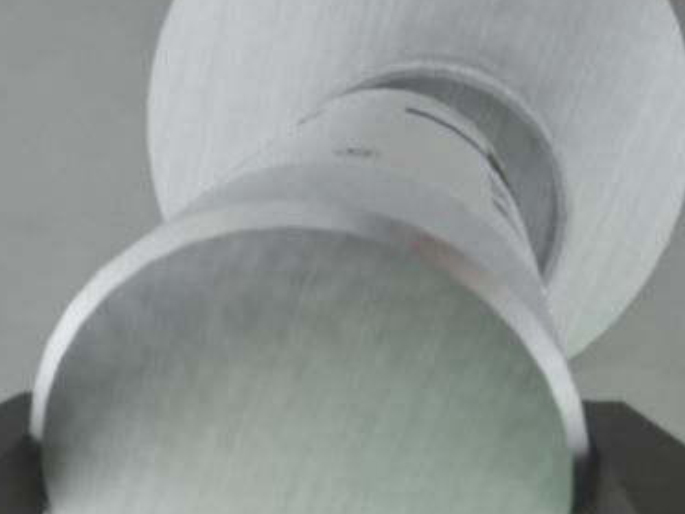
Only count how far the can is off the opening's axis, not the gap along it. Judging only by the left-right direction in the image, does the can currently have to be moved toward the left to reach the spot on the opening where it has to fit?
No

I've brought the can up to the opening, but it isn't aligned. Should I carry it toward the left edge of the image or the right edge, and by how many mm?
The right edge, 8.2 mm

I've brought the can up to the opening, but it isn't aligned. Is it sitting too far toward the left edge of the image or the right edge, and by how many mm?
The left edge, 8.2 mm

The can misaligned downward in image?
No

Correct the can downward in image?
Yes
